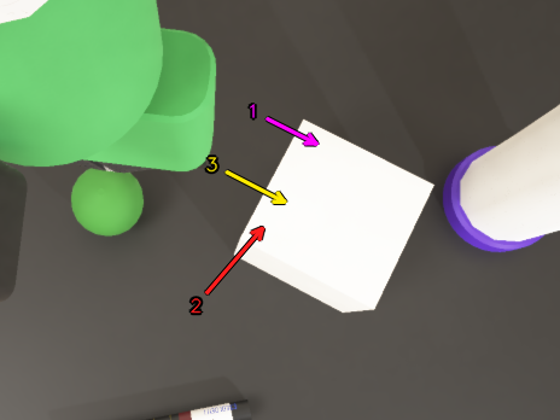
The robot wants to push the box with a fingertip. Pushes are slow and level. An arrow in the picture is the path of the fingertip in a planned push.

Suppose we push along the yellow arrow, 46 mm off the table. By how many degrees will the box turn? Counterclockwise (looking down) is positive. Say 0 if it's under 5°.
0

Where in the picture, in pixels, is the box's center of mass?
[324, 223]

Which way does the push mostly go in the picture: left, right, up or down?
right

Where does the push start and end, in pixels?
From [227, 172] to [284, 201]
